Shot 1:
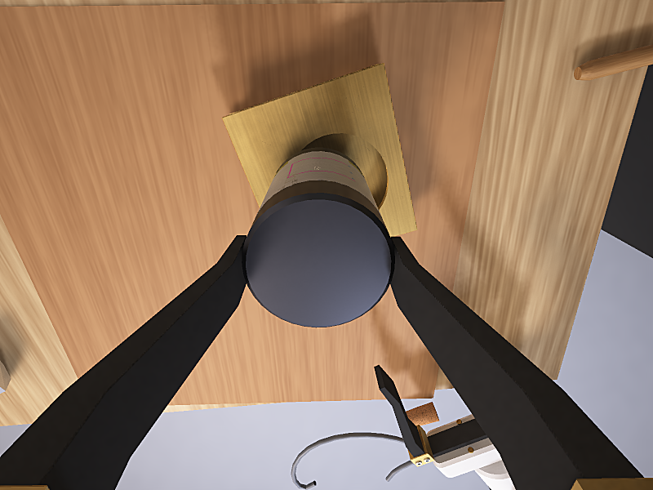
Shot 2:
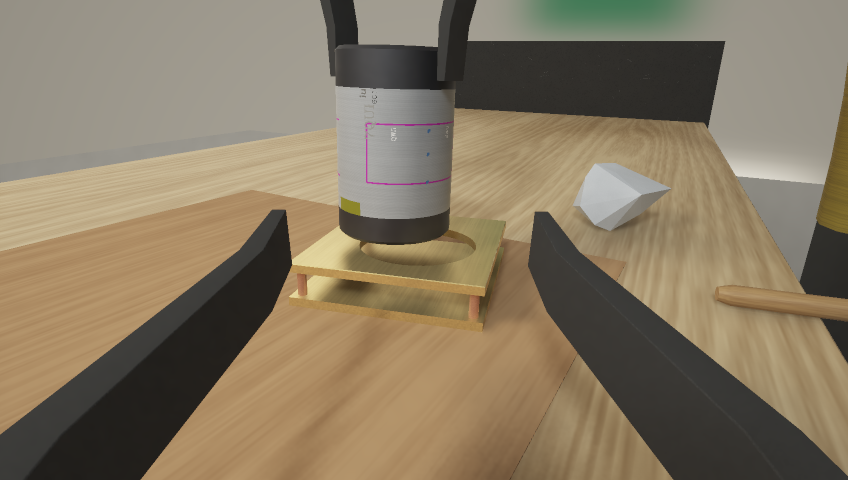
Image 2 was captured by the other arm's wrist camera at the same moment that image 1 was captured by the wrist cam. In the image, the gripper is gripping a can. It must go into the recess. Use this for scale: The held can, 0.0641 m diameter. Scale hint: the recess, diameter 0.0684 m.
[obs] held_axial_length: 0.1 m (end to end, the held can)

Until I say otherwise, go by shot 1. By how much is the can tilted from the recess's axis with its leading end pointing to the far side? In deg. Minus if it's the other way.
1
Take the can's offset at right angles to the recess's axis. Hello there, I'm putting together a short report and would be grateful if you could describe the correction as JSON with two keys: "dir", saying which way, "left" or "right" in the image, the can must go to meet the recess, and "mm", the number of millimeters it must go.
{"dir": "right", "mm": 13.8}
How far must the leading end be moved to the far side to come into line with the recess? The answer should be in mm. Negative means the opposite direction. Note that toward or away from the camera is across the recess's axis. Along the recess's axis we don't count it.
-3.7
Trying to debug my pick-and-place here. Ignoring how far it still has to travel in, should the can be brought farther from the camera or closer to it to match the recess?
Closer
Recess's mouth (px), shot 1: (338, 185)
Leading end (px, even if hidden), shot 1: (319, 195)
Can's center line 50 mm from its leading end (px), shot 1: (319, 224)
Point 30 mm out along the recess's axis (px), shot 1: (341, 199)
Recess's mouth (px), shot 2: (417, 243)
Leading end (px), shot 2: (394, 228)
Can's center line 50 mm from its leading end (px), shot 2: (395, 142)
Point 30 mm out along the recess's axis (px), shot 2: (418, 194)
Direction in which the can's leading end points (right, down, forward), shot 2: [-0.03, 0.95, 0.31]
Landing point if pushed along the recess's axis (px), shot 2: (394, 241)
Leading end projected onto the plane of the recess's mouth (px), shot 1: (319, 192)
